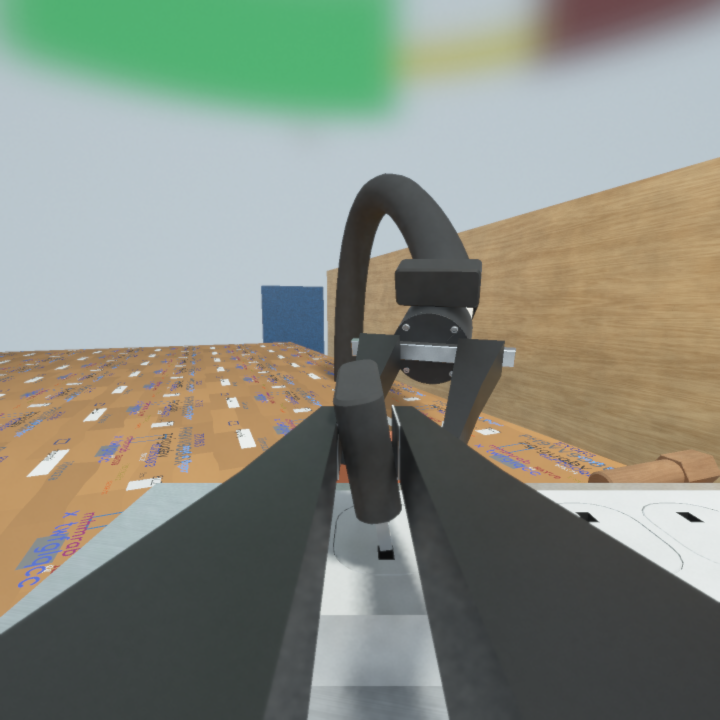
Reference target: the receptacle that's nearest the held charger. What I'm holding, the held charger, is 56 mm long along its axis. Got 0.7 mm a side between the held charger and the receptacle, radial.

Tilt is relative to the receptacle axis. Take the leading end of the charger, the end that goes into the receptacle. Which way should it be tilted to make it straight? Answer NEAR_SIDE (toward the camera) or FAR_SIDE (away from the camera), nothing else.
NEAR_SIDE
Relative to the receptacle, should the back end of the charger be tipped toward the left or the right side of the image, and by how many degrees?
Toward the right side, 9 degrees
